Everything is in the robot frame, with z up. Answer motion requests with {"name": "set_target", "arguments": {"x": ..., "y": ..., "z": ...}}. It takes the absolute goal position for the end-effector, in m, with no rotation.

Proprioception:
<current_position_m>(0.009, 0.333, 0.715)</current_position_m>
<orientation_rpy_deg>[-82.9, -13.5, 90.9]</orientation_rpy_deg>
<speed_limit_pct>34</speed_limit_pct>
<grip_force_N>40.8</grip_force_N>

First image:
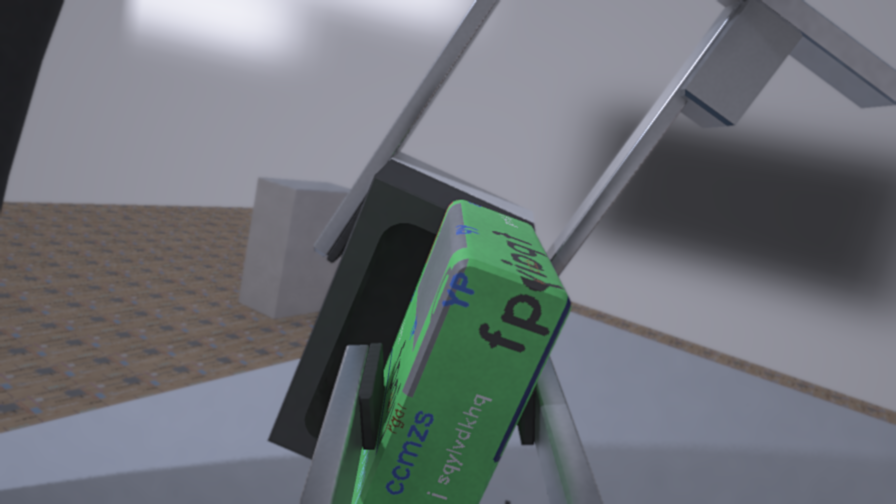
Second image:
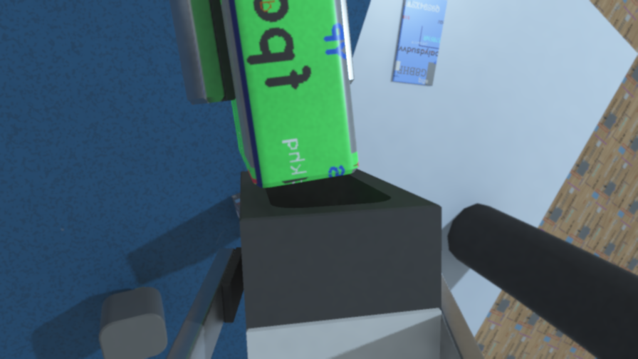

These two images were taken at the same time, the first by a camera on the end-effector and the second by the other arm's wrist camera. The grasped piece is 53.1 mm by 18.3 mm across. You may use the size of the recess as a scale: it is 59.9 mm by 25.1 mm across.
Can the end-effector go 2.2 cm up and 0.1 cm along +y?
{"name": "set_target", "arguments": {"x": 0.009, "y": 0.334, "z": 0.737}}
